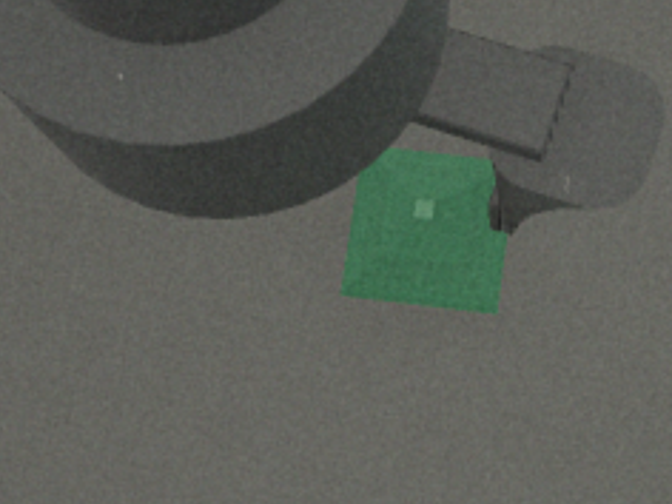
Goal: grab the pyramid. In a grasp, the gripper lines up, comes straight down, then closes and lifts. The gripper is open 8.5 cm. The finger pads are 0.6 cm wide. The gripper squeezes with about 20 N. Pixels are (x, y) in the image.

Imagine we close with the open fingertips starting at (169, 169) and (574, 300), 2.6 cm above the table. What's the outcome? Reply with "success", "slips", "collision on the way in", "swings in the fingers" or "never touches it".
never touches it
